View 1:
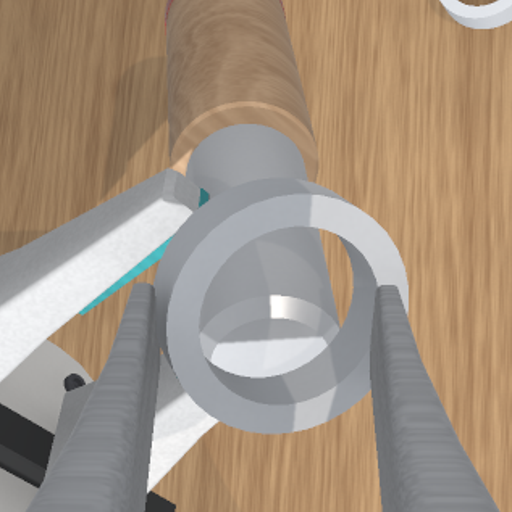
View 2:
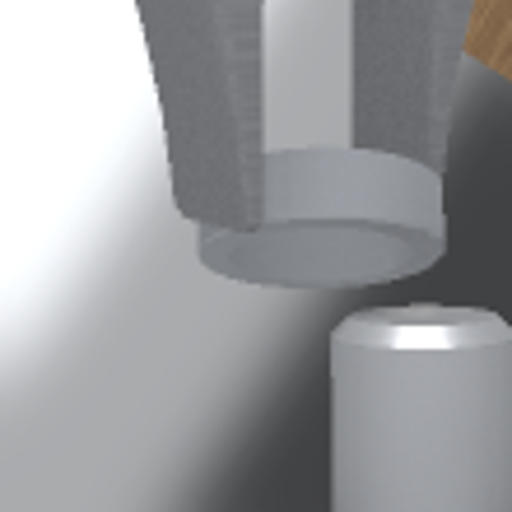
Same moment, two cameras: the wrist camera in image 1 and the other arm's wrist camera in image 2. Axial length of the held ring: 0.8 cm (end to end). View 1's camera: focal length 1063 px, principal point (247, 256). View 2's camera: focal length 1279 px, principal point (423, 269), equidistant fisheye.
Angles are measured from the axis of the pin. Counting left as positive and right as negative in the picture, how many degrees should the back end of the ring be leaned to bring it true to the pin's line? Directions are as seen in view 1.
15.1°
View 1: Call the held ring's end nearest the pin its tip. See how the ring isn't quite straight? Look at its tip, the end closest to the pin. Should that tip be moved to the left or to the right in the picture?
Right
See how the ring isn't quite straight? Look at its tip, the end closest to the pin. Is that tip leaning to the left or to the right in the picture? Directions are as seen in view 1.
Left
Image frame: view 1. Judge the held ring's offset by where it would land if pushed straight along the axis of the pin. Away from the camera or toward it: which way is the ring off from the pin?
toward
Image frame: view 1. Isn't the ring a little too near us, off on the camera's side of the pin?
Yes
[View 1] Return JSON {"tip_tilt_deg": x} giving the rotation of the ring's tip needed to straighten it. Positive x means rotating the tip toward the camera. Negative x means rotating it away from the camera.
{"tip_tilt_deg": 16.0}
